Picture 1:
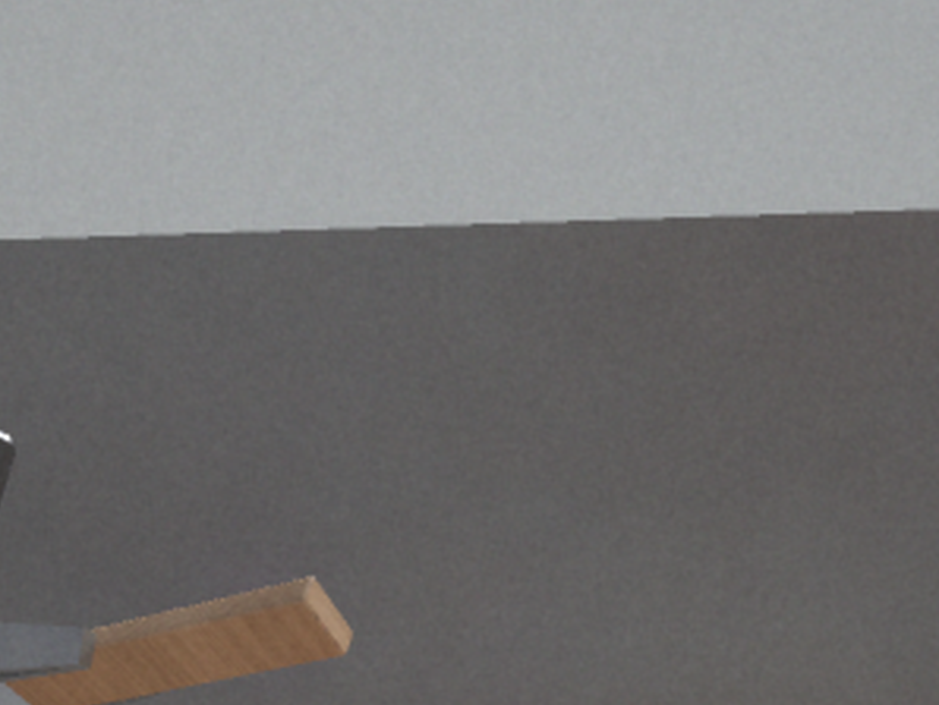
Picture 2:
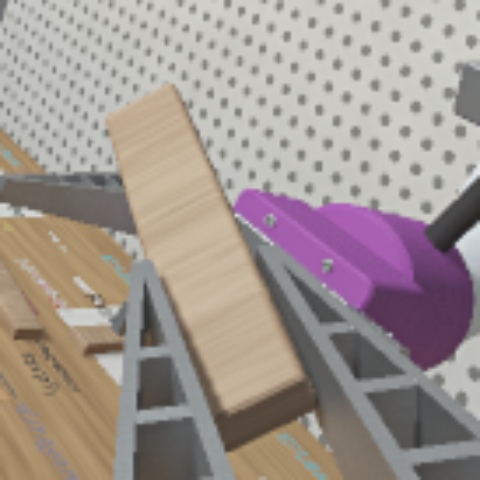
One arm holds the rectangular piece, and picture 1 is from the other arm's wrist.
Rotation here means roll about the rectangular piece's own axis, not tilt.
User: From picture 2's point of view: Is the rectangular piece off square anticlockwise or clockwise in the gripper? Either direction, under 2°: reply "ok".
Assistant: Anticlockwise
